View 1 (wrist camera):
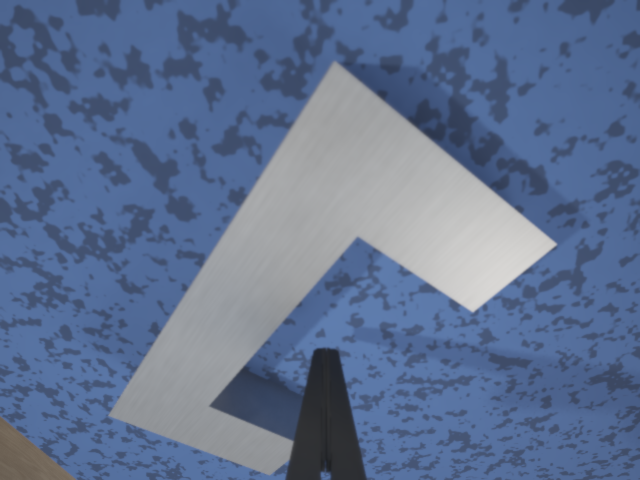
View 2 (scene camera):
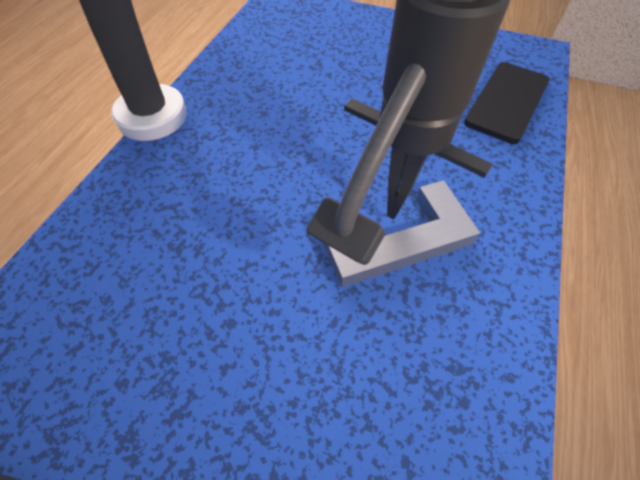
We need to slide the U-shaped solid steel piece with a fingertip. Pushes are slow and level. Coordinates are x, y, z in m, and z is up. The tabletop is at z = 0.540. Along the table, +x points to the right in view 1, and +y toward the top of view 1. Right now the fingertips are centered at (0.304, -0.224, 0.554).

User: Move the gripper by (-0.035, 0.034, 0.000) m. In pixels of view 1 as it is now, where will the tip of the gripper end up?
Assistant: (215, 275)

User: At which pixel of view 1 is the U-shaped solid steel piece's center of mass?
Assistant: (272, 312)

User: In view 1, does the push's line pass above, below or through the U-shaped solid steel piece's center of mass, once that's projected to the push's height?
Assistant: Through it

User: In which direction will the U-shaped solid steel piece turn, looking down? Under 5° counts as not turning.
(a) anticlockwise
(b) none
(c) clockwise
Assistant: b
